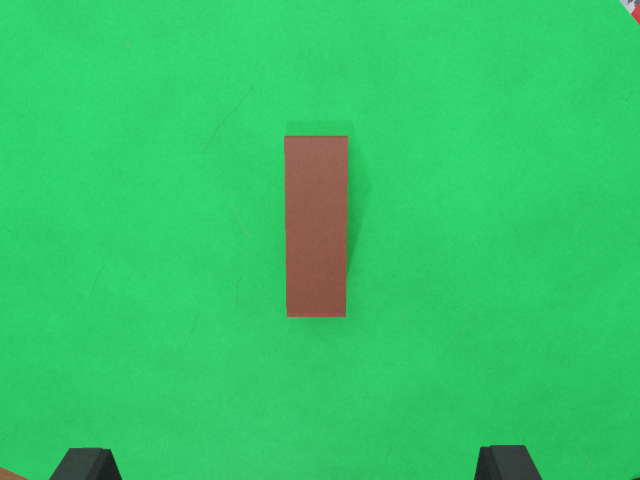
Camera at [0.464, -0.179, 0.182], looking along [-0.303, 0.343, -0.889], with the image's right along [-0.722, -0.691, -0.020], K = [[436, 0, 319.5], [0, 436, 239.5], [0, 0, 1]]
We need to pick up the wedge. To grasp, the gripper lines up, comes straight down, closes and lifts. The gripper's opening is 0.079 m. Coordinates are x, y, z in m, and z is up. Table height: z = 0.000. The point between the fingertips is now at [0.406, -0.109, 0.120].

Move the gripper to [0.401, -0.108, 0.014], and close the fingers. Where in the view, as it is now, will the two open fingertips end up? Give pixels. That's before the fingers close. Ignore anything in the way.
[231, 258] and [409, 254]

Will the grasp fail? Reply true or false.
false

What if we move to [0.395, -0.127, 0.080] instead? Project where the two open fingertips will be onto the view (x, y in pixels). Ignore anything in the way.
[241, 340] and [507, 336]

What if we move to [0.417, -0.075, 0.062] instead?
[113, 354] and [330, 351]

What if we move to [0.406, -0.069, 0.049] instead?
[143, 354] and [340, 352]
